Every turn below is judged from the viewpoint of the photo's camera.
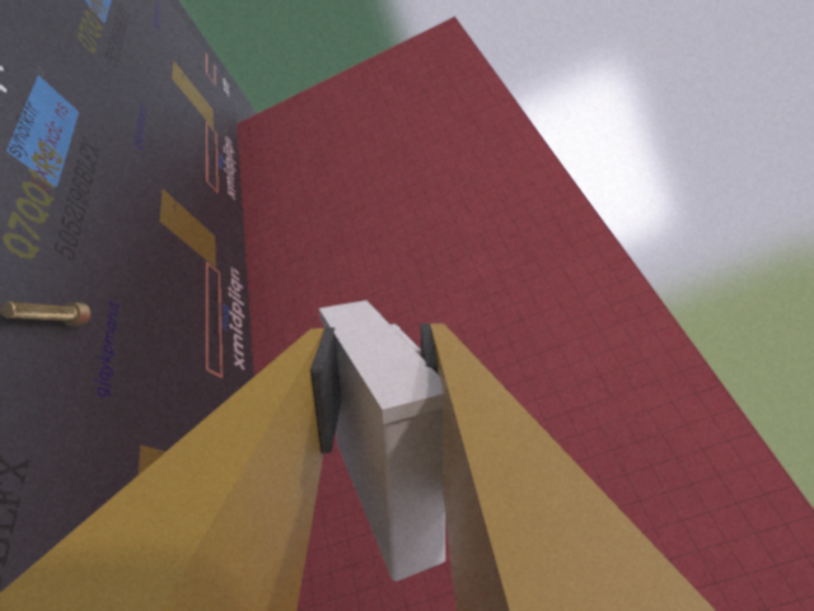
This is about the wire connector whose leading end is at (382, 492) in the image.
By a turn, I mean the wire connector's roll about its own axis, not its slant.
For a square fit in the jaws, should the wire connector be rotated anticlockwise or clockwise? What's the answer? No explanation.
Clockwise

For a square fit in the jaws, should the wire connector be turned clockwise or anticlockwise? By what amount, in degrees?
Clockwise, 21°

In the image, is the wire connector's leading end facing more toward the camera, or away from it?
Away
